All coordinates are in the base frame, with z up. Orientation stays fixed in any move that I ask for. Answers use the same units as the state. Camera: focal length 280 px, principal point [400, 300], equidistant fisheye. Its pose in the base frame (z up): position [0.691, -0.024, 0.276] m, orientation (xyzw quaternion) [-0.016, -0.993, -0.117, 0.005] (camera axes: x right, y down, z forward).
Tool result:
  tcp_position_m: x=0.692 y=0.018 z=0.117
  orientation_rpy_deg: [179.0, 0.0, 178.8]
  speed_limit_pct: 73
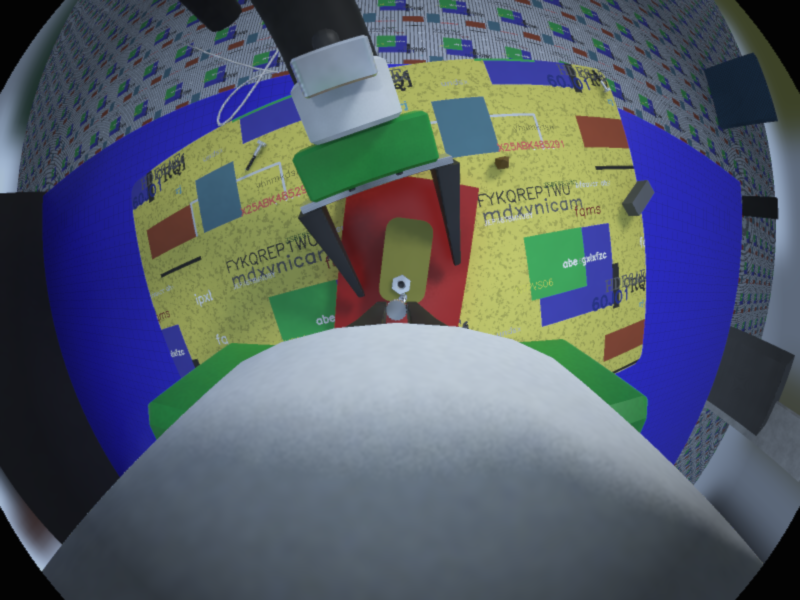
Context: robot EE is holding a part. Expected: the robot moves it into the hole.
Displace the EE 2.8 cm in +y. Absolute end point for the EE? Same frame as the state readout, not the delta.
x=0.692 y=0.046 z=0.117
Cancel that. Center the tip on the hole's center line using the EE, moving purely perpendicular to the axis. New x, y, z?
x=0.693 y=0.018 z=0.117
